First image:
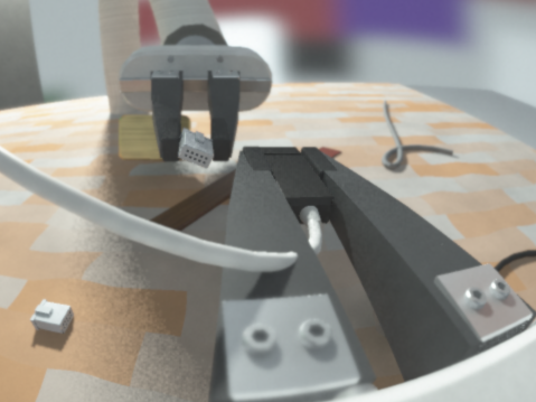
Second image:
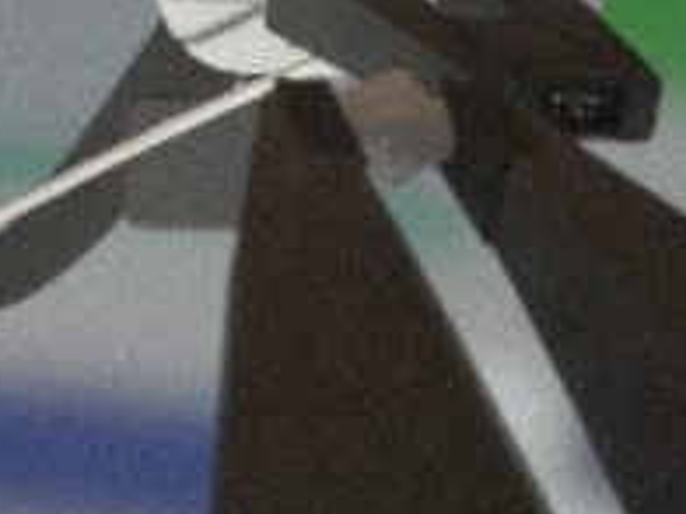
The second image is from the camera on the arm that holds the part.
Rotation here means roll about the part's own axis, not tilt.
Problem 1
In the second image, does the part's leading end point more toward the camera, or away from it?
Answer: away

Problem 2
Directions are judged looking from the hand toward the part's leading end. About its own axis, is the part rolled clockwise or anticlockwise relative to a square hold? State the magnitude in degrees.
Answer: 23 degrees anticlockwise
